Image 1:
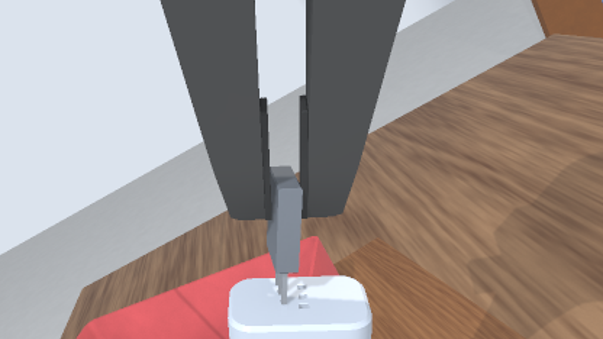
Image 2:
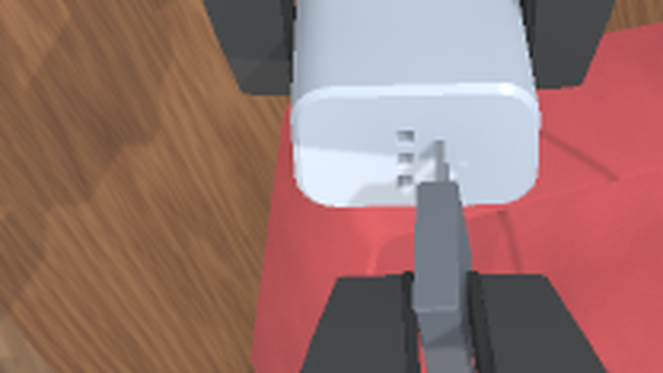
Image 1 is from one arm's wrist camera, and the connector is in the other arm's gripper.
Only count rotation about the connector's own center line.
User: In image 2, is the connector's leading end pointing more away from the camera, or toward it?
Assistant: away

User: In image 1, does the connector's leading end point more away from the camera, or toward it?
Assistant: away

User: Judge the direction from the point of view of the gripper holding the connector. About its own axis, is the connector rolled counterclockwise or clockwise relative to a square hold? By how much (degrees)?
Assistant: counterclockwise, 8 deg
